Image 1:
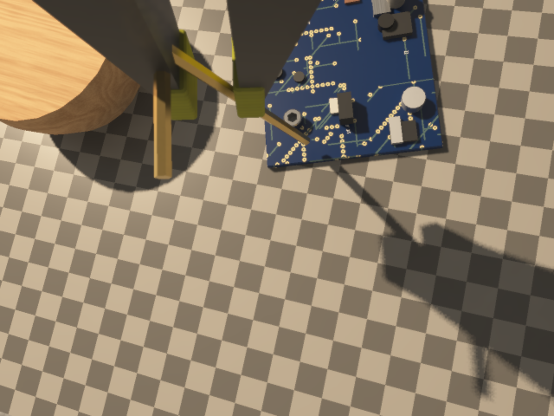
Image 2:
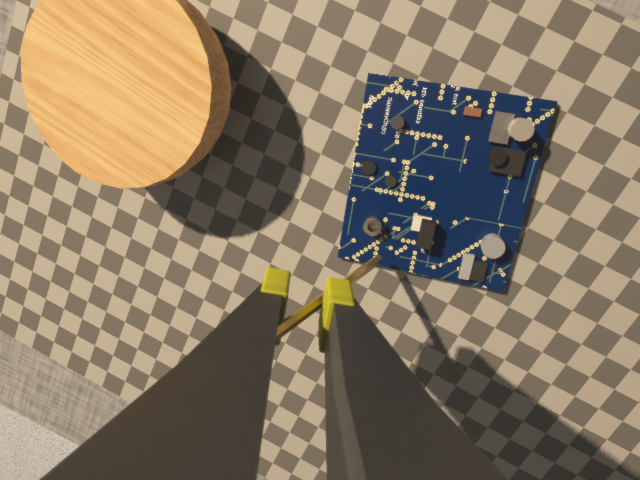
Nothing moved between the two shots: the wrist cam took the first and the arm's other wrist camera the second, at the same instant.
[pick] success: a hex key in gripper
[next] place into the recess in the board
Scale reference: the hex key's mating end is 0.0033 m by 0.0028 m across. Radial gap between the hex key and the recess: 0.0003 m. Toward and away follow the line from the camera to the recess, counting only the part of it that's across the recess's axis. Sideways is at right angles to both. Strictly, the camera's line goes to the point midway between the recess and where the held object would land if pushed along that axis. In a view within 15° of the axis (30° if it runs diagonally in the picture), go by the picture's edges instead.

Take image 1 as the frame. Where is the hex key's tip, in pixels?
(306, 141)
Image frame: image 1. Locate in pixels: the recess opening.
(292, 117)
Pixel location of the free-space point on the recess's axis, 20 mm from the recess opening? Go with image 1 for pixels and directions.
(282, 95)
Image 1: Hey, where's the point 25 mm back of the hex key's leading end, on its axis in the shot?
(274, 120)
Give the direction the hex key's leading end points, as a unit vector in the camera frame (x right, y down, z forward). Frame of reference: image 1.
[0.44, 0.11, 0.89]
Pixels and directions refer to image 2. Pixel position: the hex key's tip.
(379, 258)
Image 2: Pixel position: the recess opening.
(372, 227)
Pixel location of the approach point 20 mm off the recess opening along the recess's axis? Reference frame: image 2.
(365, 242)
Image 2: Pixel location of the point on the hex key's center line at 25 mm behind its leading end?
(351, 278)
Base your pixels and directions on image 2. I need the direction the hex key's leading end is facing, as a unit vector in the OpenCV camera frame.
[0.45, -0.22, 0.87]
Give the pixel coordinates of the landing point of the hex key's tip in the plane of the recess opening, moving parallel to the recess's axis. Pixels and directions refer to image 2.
(379, 256)
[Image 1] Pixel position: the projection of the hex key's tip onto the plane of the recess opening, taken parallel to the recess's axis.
(307, 143)
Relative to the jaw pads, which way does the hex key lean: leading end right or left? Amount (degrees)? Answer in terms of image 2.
28° right
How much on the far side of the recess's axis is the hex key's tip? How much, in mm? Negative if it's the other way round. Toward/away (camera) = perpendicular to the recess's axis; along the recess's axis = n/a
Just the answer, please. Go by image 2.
9.5
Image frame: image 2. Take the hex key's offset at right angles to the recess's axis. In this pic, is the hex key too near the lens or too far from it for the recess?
Too far
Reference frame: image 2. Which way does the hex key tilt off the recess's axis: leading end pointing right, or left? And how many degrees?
15° right
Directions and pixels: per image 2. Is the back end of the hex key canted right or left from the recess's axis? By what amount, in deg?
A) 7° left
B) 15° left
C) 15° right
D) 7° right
B
